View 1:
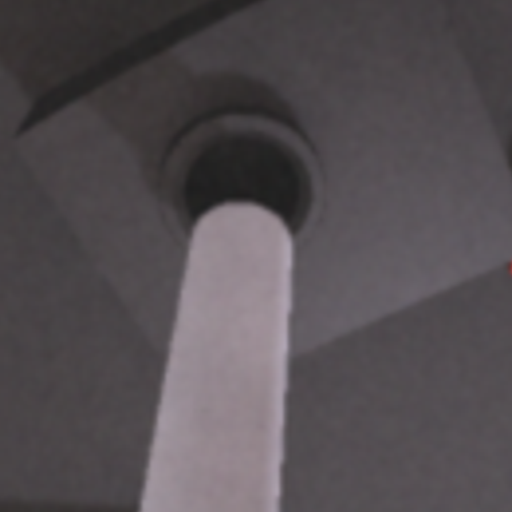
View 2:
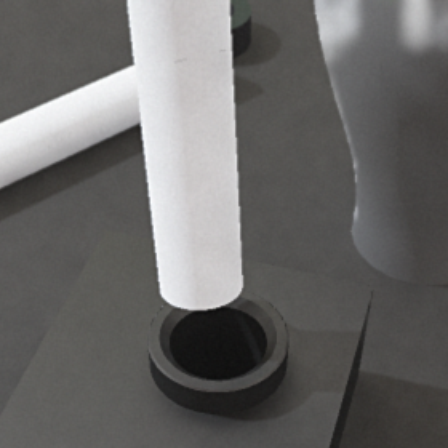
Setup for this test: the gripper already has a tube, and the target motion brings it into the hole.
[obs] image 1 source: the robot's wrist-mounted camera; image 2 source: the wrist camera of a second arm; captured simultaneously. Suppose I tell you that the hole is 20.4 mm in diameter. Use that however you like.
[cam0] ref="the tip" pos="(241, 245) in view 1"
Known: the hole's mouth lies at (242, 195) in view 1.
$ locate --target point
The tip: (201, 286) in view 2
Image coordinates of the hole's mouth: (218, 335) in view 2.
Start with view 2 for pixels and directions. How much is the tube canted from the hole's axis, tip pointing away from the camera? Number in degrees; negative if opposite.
-12.1

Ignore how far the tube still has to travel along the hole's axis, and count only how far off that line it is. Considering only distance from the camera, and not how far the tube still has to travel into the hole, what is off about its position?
It is too far from the camera

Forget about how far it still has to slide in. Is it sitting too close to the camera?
No

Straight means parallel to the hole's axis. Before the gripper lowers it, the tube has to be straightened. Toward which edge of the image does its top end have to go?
Right

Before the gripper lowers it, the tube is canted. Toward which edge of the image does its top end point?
Left
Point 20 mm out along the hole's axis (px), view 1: (249, 239)
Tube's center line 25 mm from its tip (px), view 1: (230, 339)
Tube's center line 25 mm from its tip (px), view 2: (192, 172)
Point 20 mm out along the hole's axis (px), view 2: (217, 265)
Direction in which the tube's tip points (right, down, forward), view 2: [0.03, 0.77, 0.63]
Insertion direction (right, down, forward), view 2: [-0.02, 0.63, 0.78]
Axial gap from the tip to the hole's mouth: 10.0 mm
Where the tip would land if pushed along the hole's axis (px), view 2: (202, 320)
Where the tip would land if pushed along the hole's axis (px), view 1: (238, 223)

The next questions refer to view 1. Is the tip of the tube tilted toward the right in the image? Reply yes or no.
yes

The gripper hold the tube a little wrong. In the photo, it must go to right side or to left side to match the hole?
Right side
